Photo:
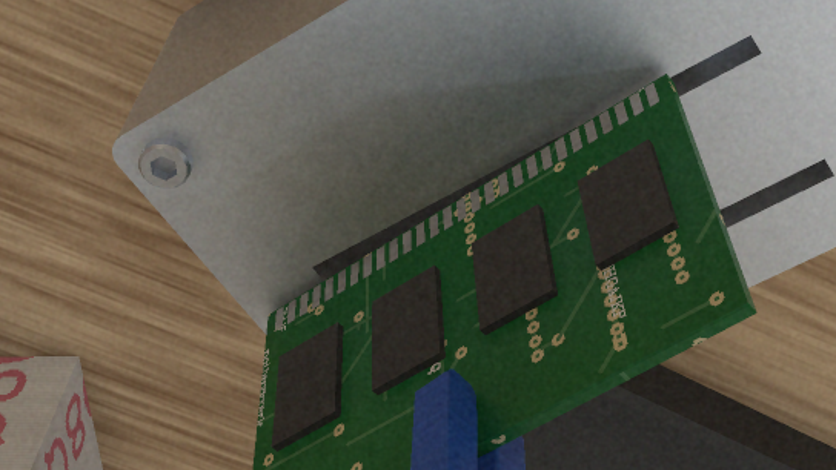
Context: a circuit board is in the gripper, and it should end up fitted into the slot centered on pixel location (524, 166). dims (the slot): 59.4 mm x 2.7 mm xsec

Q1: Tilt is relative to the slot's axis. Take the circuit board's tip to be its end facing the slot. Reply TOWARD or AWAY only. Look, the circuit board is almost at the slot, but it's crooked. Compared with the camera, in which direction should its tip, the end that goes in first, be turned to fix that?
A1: AWAY
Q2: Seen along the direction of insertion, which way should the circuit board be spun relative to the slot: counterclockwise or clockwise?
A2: It should be spun clockwise.
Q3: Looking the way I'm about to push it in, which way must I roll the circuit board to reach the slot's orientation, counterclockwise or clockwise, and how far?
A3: Clockwise, 4°.
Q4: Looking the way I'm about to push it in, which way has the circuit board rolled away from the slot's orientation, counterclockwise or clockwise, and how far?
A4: Counterclockwise, 4°.
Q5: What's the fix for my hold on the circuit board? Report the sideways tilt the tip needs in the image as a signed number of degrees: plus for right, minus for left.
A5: 3°
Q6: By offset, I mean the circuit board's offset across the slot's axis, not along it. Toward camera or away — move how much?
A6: 4.6 mm toward the camera.
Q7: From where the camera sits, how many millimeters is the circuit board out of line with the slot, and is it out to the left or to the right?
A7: 7.9 mm, to the left
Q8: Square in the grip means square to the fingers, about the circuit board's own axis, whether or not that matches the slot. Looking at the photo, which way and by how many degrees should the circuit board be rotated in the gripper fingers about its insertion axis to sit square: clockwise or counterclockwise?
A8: counterclockwise, 5°
